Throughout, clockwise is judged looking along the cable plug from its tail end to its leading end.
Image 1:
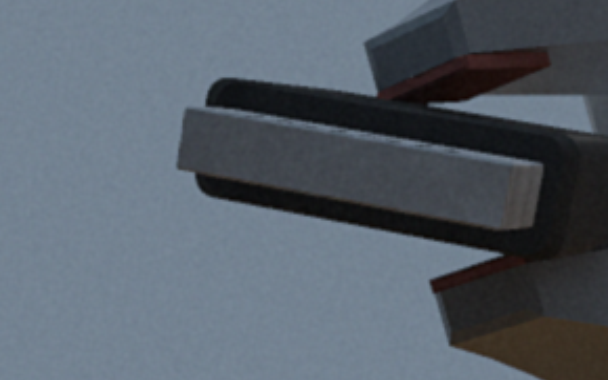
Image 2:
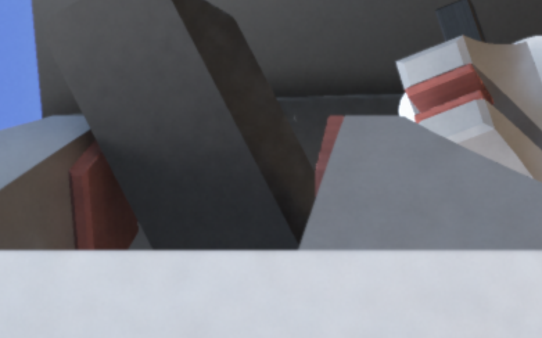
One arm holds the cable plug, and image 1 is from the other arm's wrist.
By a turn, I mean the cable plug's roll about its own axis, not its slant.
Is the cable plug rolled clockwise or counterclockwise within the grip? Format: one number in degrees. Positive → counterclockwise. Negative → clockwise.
28
